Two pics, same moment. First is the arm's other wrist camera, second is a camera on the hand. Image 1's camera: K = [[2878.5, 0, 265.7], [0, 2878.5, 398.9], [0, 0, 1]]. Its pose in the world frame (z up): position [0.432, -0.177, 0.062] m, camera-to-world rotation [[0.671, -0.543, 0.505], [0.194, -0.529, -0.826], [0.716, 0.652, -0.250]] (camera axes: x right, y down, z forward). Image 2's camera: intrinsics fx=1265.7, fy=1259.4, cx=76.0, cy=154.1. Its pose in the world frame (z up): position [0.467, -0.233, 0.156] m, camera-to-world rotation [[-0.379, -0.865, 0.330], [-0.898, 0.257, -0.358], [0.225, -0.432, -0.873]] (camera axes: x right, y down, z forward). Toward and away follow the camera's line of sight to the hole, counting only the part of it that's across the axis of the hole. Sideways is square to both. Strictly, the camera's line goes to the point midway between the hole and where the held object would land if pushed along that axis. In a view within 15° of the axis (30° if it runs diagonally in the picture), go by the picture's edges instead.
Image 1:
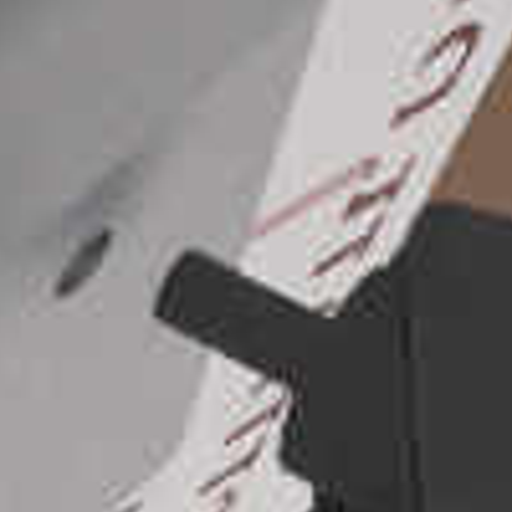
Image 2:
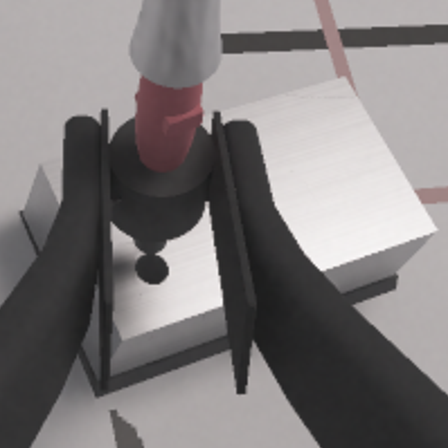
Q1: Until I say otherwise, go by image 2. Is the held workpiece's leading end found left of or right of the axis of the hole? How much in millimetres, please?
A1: 1.9 mm left

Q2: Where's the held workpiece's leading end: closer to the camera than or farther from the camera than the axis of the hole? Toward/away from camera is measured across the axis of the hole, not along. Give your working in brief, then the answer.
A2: Image 2: leading end at (150, 240), hole at (152, 268)
Image 1: leading end at (174, 283), hole at (84, 264)
Let g be the gap along the axis, d the offset away from image 2's camera, and s the offset to the right in image 2
s ≈ -1.9 mm
In image 2 it looks 2.9 mm out along the axis: 0.49 g + 0.87 d + 0.01 s = 2.9
In image 1 it looks 4.1 mm out along the axis: 0.96 g + 0.28 d + 0.03 s = 4.1
Solving: g = 4.0 mm, d = 1.1 mm
Answer: farther

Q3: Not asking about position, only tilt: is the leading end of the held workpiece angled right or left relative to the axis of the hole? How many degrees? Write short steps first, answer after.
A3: Leading end at (150, 240)
30 mm back along its center line: (169, 95)
If it were straight, that would be at (222, 110)
The difference has a component of 53.4 px left
At about 9.87 px/mm, that's 53.4 / 9.87 = 5.4 mm
Its back end leans asin(5.4 / 30) = 10° that way, so its leading end points right
Answer: 10° right
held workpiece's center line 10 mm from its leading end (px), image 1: (346, 373)
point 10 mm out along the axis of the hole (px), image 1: (236, 385)
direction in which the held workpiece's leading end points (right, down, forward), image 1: [-0.85, -0.45, 0.26]
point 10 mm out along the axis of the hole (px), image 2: (173, 232)
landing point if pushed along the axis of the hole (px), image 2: (142, 254)
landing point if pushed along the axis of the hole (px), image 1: (113, 235)
